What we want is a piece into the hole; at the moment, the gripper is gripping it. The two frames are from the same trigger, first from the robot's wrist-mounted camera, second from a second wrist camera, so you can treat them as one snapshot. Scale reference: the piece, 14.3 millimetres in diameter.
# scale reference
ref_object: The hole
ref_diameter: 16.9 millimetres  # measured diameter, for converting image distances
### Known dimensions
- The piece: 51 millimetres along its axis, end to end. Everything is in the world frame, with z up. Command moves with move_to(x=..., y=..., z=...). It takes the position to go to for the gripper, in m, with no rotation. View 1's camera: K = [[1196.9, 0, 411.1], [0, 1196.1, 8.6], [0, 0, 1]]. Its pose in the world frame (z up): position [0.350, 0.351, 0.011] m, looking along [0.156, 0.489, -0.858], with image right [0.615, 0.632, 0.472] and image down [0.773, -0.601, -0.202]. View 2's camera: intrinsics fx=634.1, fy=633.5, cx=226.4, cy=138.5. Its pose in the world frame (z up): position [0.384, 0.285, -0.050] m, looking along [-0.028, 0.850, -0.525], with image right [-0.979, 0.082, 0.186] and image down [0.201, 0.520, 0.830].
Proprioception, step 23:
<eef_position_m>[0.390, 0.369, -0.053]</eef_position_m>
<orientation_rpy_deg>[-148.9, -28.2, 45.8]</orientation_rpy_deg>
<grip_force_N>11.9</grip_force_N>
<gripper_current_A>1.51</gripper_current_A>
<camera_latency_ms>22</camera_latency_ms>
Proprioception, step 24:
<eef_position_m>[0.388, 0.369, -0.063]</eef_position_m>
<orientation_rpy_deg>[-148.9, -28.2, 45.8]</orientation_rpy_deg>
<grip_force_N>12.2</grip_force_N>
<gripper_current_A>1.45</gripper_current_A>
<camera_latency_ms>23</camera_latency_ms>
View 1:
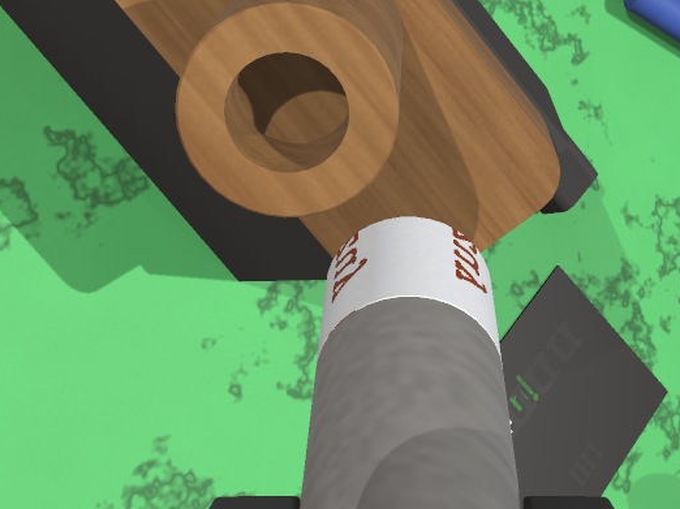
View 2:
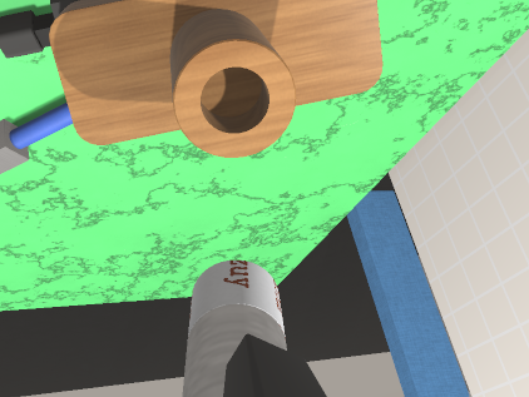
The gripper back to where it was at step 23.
move_to(x=0.390, y=0.369, z=-0.053)
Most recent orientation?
[-148.9, -28.2, 45.8]
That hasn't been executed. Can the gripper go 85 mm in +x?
move_to(x=0.473, y=0.369, z=-0.063)
